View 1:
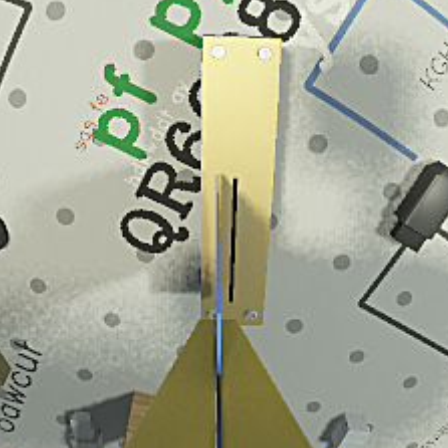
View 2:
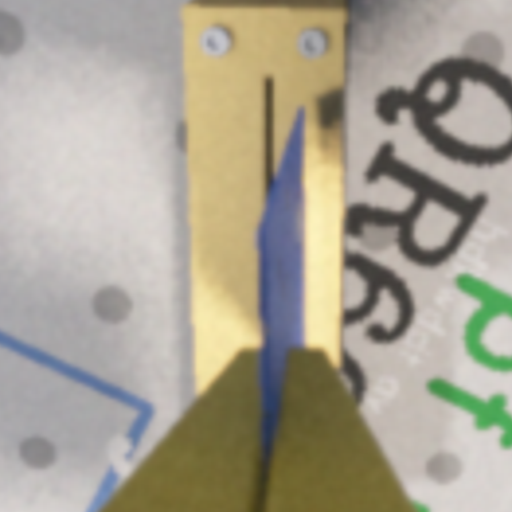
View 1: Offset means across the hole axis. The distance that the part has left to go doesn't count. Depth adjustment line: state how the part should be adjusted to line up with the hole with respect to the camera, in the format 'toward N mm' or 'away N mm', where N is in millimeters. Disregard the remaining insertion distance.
away 3.9 mm
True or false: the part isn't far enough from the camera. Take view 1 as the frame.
True
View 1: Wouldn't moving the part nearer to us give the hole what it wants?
No
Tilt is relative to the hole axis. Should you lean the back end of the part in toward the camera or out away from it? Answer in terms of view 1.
toward
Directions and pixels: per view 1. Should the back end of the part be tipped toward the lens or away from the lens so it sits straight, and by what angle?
Toward the lens, 3°
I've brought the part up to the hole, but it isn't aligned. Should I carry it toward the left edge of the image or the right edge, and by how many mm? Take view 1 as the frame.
The right edge, 6.3 mm
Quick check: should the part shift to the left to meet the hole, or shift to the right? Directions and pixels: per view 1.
It should shift to the right.
